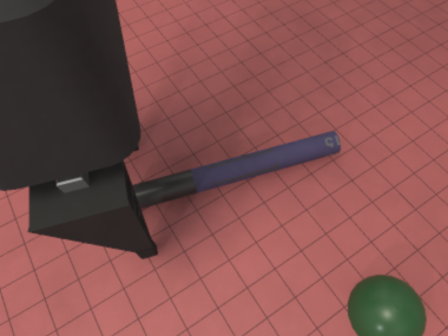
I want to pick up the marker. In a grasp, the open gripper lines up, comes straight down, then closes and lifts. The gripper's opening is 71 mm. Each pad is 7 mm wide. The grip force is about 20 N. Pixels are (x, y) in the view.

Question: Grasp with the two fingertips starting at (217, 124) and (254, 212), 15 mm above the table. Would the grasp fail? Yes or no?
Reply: Yes
